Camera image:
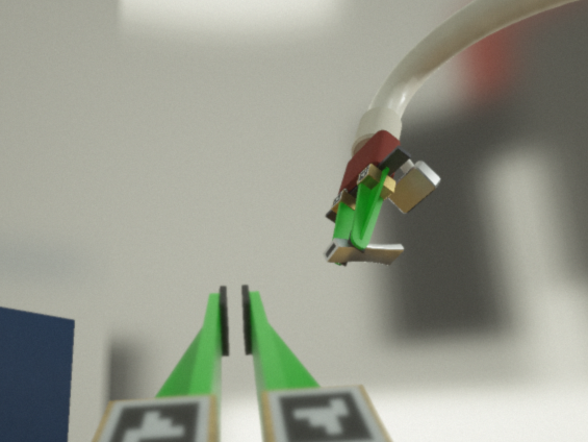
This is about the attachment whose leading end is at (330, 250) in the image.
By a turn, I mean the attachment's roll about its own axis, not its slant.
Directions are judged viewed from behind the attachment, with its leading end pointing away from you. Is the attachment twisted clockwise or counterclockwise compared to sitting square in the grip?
clockwise

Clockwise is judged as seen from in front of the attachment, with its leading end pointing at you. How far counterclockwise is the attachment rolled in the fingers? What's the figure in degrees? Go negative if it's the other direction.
13
